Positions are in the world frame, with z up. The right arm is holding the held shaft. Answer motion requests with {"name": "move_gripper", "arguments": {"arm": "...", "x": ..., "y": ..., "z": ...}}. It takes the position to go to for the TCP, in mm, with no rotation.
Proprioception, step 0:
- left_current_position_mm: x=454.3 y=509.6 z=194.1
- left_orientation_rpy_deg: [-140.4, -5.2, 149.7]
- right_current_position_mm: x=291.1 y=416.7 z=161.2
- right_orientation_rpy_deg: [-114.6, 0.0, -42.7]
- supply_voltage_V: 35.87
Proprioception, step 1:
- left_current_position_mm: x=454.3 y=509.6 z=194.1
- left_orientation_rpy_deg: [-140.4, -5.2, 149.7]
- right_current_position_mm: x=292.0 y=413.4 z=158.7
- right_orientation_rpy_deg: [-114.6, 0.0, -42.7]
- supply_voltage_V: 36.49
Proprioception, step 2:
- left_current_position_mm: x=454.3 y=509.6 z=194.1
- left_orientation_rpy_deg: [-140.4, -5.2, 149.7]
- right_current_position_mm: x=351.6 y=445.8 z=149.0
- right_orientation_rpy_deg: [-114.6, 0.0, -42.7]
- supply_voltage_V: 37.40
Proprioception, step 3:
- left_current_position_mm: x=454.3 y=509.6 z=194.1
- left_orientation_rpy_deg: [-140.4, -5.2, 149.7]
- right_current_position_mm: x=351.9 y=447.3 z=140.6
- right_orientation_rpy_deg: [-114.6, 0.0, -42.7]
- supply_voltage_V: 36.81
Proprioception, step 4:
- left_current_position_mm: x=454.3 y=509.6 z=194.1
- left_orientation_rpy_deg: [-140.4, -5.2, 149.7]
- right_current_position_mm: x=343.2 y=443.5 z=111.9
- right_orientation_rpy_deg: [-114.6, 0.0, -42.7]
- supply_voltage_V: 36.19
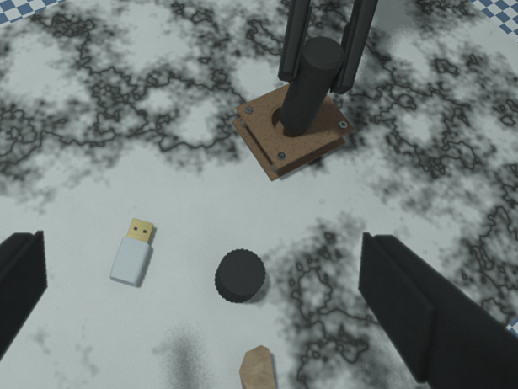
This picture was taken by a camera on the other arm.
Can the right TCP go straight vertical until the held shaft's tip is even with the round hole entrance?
{"name": "move_gripper", "arguments": {"arm": "right", "x": 343.2, "y": 443.5, "z": 109.2}}

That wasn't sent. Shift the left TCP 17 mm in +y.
{"name": "move_gripper", "arguments": {"arm": "left", "x": 454.3, "y": 526.6, "z": 194.1}}
